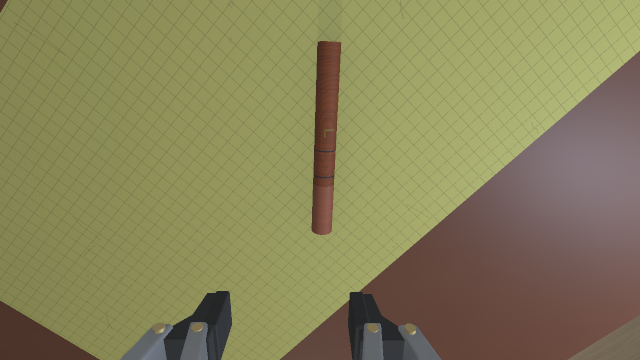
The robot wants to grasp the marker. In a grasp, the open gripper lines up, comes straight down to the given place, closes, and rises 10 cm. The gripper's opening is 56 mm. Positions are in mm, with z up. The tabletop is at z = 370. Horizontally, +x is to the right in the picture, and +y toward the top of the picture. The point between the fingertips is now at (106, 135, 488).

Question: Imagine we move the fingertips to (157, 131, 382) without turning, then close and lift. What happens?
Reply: A finger hits the marker on the way in.

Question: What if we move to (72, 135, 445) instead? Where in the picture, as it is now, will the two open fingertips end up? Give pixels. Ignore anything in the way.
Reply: (191, 258) and (285, 259)

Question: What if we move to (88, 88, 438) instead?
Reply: (227, 315) and (311, 316)

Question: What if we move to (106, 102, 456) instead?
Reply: (248, 317) and (342, 318)

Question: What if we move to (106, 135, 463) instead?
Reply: (242, 276) and (344, 276)

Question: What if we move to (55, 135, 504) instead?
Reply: (101, 335) and (233, 336)

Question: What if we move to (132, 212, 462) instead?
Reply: (284, 137) and (402, 139)

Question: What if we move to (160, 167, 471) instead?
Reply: (342, 230) and (455, 231)
